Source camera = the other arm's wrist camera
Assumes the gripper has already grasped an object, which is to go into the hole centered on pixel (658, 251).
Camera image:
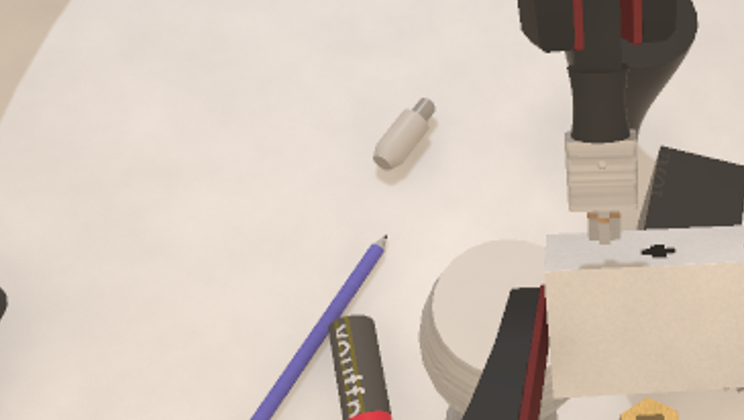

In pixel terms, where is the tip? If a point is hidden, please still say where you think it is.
(604, 238)
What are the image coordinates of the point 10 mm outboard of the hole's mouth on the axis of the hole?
(657, 203)
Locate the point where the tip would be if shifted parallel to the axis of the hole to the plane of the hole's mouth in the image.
(605, 263)
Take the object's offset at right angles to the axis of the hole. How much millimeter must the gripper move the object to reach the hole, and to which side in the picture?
10.3 mm to the right
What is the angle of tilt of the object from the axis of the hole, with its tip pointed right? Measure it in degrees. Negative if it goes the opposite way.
0
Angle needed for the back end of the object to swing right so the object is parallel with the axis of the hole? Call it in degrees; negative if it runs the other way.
0
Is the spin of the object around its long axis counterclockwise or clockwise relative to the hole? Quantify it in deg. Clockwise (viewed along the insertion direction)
Hard to tell from this view: somewhere between 21° clockwise and 9° counterclockwise. A closer look or another angle would help.
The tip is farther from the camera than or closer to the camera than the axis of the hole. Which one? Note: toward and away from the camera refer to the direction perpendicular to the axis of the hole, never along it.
Closer
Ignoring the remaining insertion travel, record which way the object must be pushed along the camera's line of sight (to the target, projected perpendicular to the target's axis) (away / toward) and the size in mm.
Away, 5.6 mm
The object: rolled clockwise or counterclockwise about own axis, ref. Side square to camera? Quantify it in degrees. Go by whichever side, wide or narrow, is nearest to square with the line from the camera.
Unclear from this view: somewhere between 6° clockwise and 25° counterclockwise. I'd look again from closer, or from another side.
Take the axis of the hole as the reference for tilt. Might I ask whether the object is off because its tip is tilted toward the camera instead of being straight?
No
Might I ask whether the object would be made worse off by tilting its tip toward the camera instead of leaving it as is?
No
